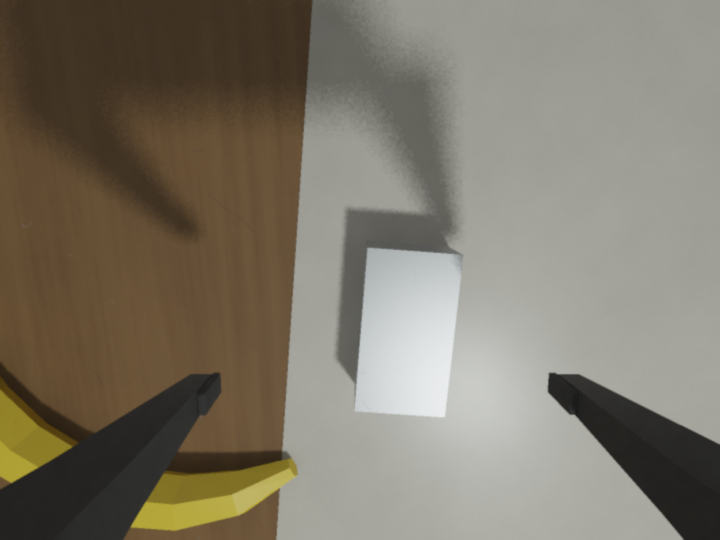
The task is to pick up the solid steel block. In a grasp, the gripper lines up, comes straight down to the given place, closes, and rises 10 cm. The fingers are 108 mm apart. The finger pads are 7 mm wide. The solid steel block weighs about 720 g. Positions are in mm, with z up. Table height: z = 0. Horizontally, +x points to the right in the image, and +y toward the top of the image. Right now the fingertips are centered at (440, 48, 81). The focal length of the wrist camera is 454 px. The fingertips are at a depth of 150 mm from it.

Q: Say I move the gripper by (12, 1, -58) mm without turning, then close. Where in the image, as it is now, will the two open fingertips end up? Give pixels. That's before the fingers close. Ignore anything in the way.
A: (284, 328) and (520, 328)

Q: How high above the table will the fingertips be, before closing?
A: 23 mm

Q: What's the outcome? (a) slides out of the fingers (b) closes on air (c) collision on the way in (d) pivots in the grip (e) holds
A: e
